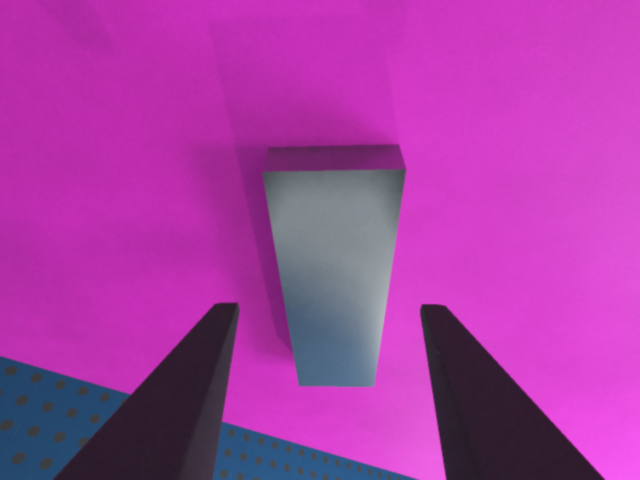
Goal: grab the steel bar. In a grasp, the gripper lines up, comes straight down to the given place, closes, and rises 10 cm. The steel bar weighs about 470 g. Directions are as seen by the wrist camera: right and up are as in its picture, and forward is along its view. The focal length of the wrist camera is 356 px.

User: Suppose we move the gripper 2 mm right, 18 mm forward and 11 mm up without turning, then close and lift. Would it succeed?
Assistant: Yes.
